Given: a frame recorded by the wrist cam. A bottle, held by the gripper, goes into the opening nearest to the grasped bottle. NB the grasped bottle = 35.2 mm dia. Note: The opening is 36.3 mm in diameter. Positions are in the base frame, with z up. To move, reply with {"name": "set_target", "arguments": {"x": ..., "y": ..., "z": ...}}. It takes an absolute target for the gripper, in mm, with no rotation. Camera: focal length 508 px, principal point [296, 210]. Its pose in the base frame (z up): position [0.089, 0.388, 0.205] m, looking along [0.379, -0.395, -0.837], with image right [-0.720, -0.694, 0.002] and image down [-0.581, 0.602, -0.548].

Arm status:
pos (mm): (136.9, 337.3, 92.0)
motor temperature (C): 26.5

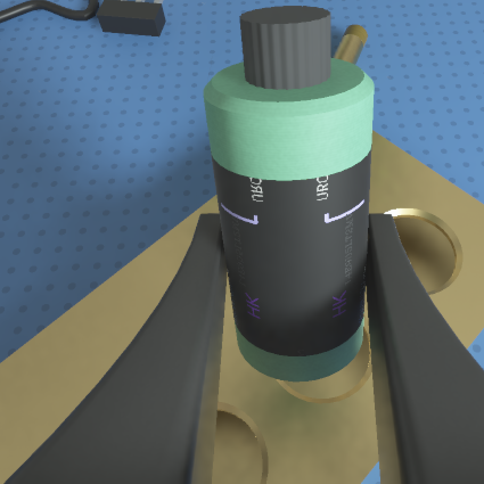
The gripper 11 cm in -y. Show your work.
Now at (136.9, 337.3, 92.0)
Move by (0.0, -110.0, 0.0)
x: 136.9 + 0.0 = 136.9
y: 337.3 - 110.0 = 227.3
z: 92.0 + 0.0 = 92.0
=> {"name": "set_target", "arguments": {"x": 136.9, "y": 227.3, "z": 92.0}}

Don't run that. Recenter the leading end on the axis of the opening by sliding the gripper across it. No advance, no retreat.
{"name": "set_target", "arguments": {"x": 138.7, "y": 323.9, "z": 92.0}}
